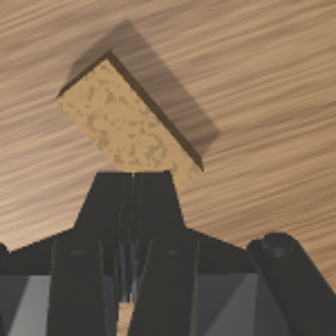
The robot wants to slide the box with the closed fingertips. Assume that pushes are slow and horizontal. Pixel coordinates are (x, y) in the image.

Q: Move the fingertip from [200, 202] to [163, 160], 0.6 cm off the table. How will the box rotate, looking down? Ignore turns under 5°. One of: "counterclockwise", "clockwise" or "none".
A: none
